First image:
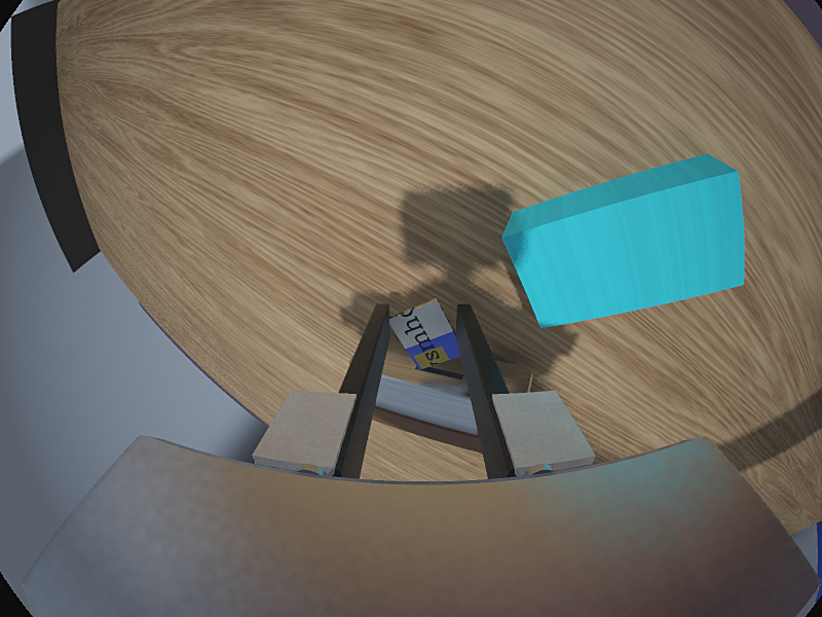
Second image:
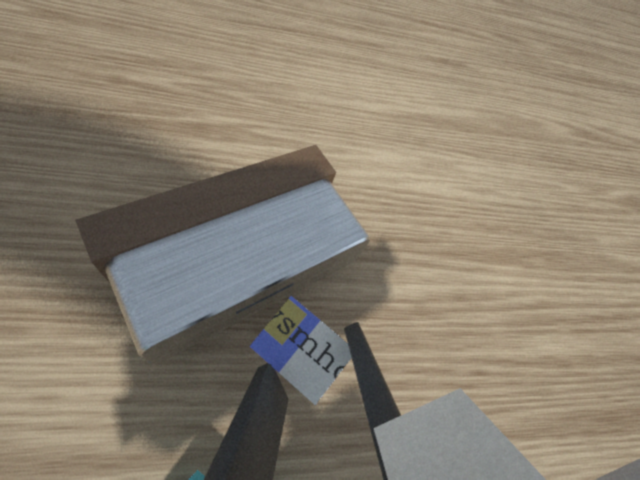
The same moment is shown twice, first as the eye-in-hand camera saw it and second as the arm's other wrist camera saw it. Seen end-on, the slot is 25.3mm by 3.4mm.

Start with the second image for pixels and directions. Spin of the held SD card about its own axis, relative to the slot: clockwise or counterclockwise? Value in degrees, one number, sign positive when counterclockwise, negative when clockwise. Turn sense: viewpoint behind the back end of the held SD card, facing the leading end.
23
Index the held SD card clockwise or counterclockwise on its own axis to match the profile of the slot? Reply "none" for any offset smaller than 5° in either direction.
clockwise
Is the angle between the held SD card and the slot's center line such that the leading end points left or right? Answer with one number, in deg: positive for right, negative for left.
-19
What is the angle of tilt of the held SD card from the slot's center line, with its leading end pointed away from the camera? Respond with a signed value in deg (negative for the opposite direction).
-4
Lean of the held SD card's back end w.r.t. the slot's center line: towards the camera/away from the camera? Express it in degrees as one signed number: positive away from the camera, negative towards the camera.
4
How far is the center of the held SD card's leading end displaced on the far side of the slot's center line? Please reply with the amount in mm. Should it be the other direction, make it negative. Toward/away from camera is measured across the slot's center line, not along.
-0.6
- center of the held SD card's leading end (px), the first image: (441, 361)
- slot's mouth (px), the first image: (438, 371)
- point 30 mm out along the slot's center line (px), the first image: (431, 327)
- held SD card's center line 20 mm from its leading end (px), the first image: (423, 330)
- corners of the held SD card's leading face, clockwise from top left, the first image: (419, 367), (465, 351), (465, 354), (419, 370)
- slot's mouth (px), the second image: (265, 297)
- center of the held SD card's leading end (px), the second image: (271, 320)
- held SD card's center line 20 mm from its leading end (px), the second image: (311, 355)
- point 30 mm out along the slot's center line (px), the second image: (304, 367)
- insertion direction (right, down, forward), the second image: [-0.53, -0.79, 0.31]
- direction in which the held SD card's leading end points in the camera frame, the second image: [-0.77, -0.62, 0.15]
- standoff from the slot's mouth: 8.9 mm
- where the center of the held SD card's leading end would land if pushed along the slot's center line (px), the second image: (260, 300)
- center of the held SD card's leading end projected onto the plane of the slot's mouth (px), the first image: (443, 373)
